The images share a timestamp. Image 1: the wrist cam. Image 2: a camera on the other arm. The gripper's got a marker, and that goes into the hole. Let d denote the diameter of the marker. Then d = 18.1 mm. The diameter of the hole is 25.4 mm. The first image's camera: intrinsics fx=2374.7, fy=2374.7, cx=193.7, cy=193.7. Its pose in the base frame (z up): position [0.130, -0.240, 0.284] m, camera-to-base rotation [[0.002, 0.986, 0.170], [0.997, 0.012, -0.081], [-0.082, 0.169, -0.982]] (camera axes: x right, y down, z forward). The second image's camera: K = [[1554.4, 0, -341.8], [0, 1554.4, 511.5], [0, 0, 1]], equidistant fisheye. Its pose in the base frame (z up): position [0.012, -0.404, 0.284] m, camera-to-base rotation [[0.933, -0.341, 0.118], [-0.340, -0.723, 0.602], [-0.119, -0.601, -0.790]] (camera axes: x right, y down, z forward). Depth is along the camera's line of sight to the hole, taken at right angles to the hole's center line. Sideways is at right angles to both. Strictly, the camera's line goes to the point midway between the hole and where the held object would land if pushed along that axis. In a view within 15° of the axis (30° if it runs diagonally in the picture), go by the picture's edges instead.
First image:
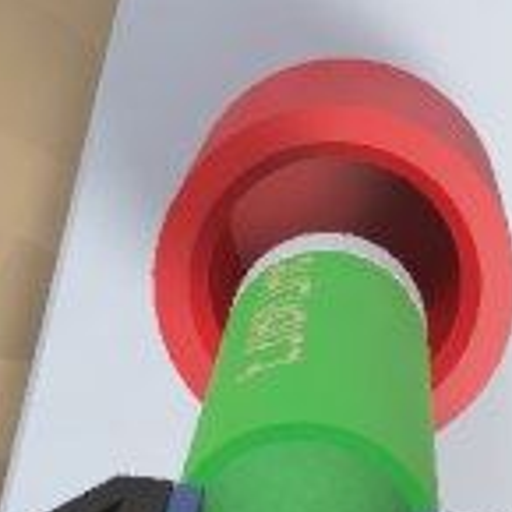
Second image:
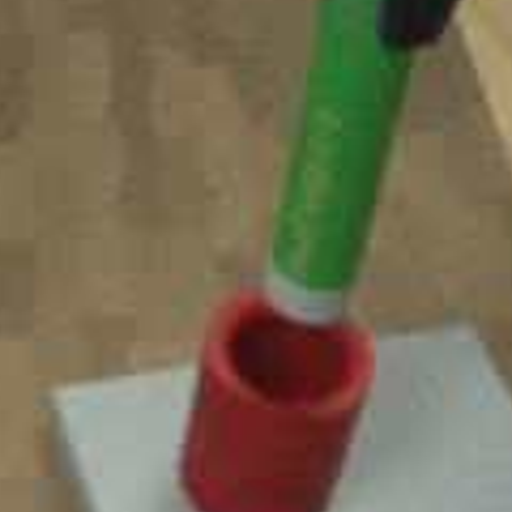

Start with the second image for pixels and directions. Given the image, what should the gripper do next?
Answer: It's lined up and straight, so push it straight in.
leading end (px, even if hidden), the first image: [328, 326]
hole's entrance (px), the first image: [334, 285]
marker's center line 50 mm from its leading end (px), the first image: [310, 480]
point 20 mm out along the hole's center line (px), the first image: [328, 331]
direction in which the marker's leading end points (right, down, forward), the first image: [0.08, -0.17, 0.98]
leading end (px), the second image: [306, 294]
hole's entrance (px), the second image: [290, 350]
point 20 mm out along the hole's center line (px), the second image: [308, 280]
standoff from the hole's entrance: 16.3 mm
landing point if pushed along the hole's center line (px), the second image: [292, 350]
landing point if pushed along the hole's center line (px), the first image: [332, 289]
